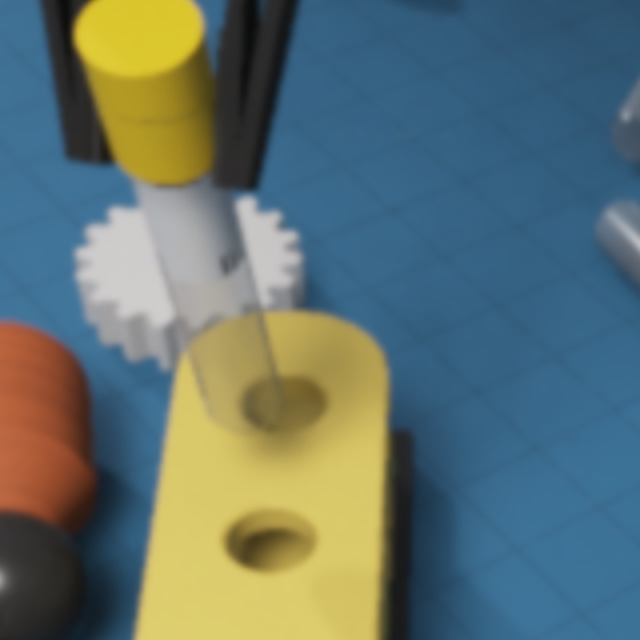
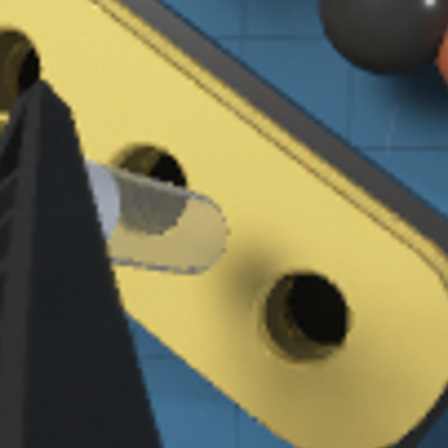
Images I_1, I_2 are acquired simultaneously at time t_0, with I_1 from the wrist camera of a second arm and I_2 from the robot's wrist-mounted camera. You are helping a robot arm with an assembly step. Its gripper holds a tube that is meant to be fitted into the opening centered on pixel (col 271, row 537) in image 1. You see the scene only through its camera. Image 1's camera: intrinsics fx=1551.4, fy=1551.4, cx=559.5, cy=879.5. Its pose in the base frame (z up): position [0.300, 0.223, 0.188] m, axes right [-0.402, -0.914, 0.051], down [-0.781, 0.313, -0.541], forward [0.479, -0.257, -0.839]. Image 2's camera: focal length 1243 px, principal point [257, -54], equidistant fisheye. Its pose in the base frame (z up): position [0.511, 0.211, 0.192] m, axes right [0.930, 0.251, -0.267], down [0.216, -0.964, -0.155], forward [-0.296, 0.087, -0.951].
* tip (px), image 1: [245, 405]
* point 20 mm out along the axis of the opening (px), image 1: [254, 422]
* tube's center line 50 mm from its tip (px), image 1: [157, 93]
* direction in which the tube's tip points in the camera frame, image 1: [-0.01, 0.37, 0.93]
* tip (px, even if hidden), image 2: [192, 234]
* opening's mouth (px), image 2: [143, 191]
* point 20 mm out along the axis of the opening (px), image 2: [84, 196]
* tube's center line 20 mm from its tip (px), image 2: [114, 216]
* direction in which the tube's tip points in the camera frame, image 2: [0.38, 0.30, 0.87]
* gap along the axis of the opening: 12.4 mm
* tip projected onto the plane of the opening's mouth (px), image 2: [221, 228]
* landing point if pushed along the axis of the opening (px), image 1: [255, 476]
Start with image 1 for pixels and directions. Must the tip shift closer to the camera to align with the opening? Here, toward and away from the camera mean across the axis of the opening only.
yes
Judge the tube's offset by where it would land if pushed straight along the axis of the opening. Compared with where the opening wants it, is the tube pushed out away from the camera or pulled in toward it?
Pushed out
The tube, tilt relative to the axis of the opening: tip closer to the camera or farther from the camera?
farther
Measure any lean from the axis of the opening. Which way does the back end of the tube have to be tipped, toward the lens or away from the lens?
Away from the lens
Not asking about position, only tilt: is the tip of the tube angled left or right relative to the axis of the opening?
right
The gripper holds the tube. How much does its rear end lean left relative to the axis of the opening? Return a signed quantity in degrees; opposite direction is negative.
+5
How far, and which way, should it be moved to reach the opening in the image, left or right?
0.8 mm right
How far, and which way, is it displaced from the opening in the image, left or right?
0.8 mm left
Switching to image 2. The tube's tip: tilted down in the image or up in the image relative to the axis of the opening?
down
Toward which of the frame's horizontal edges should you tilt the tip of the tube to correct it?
Toward the top edge
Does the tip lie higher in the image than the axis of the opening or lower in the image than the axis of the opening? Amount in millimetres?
lower, 6.4 mm
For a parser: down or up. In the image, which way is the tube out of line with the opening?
down
